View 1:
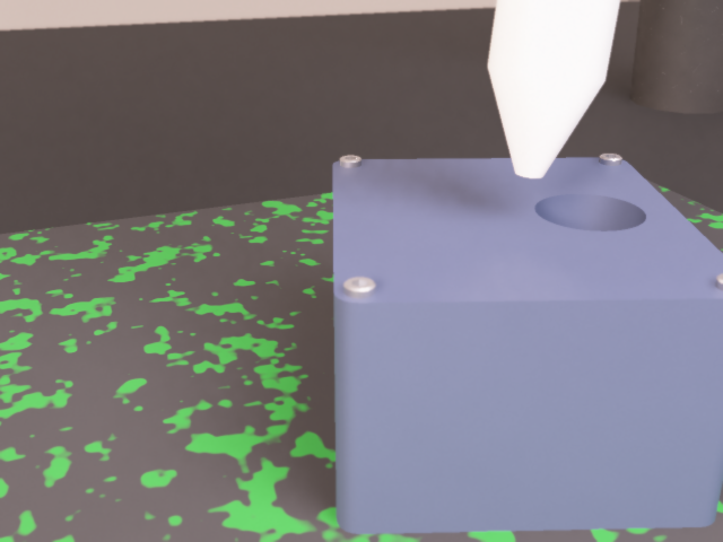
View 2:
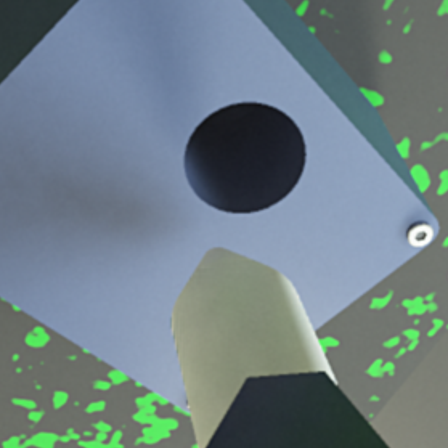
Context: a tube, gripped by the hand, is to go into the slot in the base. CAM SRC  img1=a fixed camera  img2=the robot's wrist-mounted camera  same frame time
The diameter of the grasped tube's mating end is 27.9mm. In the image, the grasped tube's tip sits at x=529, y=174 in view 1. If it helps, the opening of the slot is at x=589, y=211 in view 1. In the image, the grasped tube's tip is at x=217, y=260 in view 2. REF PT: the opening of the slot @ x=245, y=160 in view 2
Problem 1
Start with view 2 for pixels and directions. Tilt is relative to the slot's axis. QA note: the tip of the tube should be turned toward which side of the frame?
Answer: Right
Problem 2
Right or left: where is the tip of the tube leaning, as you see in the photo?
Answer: left
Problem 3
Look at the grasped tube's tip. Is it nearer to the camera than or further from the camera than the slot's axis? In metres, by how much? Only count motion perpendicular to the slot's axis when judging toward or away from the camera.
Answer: 0.0157 m further
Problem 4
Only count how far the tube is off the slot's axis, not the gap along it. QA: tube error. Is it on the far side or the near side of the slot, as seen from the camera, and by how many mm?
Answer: Far side, 15.7 mm
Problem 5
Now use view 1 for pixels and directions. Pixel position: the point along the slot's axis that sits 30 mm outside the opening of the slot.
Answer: x=602, y=98
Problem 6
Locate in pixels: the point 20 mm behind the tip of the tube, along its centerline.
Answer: x=542, y=94
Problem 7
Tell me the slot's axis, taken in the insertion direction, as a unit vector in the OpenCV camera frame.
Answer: [0.00, 0.92, 0.40]
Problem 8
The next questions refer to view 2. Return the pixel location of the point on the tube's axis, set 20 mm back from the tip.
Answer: x=232, y=305
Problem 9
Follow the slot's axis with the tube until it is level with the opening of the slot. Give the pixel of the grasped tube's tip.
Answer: x=210, y=229
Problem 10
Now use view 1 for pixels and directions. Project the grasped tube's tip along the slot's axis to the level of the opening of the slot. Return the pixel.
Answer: x=525, y=222
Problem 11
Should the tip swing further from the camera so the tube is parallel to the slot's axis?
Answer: yes
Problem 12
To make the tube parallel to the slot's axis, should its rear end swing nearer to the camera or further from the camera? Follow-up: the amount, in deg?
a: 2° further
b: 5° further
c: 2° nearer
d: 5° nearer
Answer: d
